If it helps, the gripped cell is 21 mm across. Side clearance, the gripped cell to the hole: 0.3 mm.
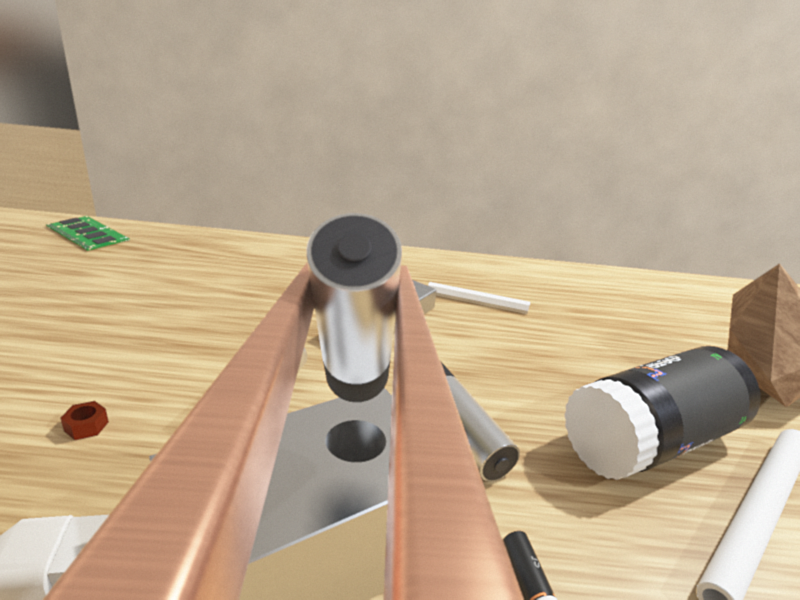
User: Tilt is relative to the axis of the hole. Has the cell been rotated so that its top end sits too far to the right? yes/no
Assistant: no
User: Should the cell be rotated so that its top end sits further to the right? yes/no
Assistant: yes
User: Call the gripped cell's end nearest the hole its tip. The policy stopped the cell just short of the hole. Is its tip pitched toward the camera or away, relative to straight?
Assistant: Its tip is pitched away from the camera.
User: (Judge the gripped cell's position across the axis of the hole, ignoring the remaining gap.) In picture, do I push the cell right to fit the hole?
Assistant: Yes
